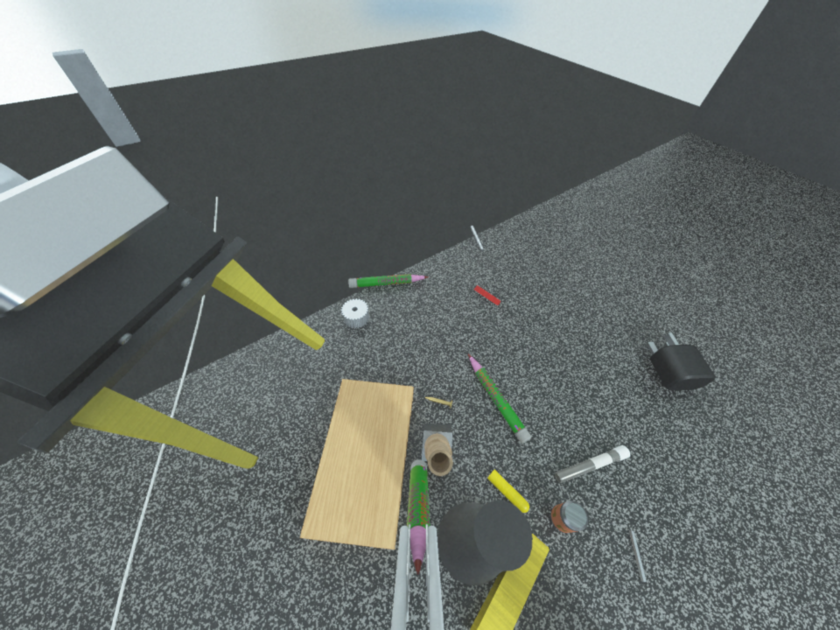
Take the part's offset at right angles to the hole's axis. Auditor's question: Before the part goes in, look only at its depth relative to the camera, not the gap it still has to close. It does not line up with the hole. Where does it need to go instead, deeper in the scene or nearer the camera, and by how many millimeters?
Deeper in the scene, 2 mm
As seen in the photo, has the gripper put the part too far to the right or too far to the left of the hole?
It has put it too far to the left.
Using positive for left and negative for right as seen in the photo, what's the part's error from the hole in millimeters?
+17 mm
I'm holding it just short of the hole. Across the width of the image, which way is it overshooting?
To the left.
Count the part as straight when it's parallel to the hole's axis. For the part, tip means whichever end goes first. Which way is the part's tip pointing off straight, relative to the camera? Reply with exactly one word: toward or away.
toward
